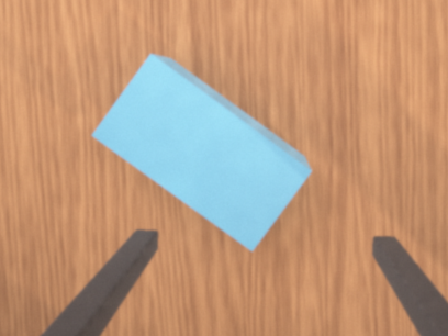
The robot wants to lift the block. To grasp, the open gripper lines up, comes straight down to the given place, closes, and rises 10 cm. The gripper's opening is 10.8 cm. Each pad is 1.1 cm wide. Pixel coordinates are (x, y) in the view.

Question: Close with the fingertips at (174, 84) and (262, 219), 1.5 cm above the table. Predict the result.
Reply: A finger hits the block on the way in.
